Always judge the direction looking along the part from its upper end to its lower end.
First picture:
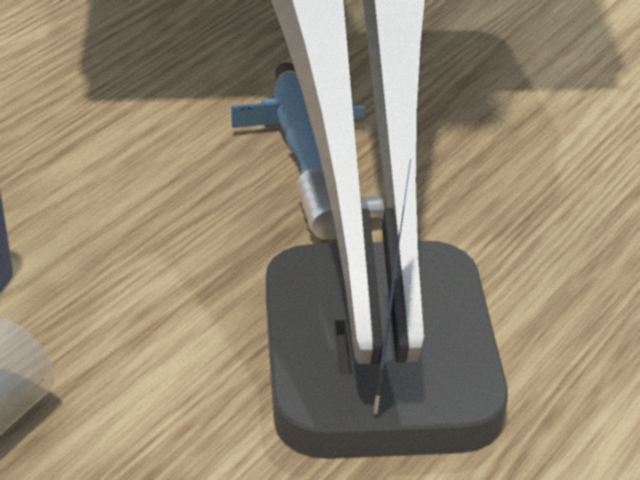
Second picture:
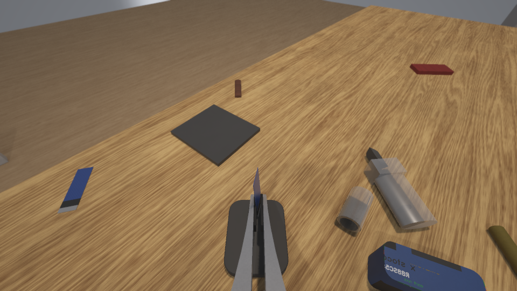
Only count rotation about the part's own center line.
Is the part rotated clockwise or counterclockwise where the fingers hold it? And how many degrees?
12 degrees clockwise
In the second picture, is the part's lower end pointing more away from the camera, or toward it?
away
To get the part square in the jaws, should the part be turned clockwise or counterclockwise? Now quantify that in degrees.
12 degrees counterclockwise
